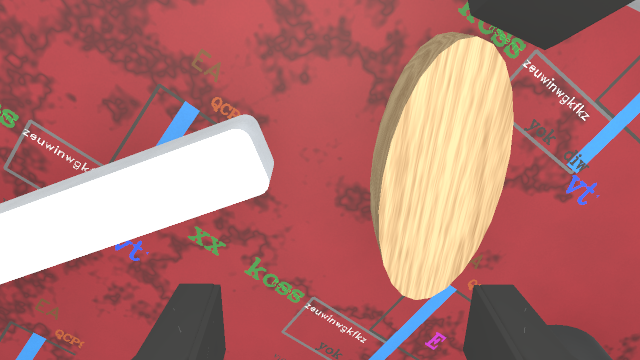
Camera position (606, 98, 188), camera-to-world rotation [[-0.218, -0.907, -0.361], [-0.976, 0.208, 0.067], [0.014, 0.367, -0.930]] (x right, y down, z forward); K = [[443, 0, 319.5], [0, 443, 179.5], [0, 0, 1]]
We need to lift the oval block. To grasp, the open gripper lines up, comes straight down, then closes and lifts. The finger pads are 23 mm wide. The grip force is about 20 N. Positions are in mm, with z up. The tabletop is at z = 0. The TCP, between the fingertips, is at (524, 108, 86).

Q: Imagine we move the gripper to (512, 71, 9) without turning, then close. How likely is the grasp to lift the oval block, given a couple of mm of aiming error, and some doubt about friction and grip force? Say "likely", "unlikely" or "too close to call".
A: likely

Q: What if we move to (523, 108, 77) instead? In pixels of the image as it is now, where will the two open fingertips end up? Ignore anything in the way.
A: (229, 301) and (458, 301)

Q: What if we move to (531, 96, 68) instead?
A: (263, 255) and (484, 256)
